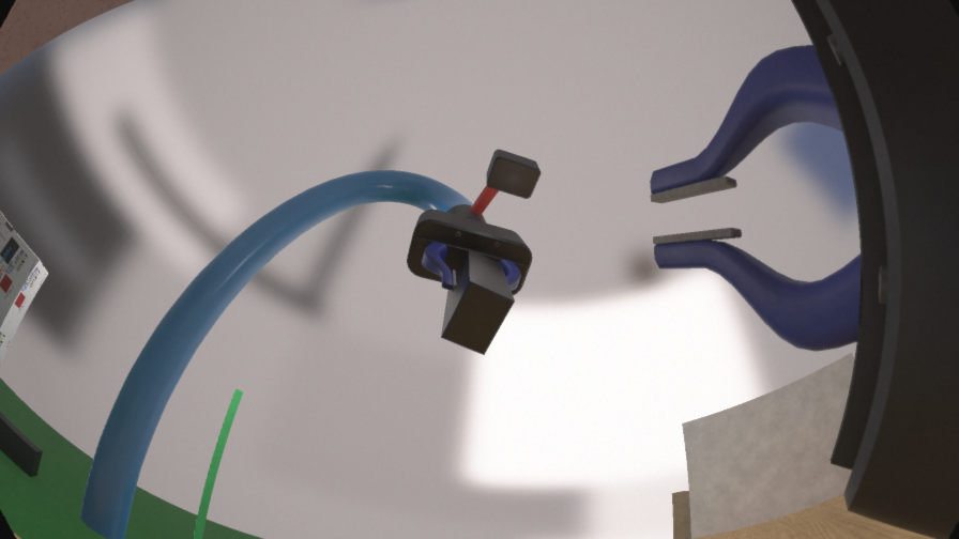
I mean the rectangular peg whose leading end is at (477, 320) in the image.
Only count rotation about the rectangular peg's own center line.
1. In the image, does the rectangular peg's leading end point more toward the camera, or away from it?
Toward
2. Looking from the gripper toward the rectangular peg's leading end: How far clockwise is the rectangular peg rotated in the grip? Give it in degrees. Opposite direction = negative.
-10
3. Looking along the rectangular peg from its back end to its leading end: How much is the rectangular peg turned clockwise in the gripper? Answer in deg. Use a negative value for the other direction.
-10
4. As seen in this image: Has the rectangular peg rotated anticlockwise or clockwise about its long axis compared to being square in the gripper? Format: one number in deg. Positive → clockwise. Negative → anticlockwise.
10
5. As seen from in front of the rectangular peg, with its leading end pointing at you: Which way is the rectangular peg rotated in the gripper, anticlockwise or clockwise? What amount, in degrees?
10° clockwise
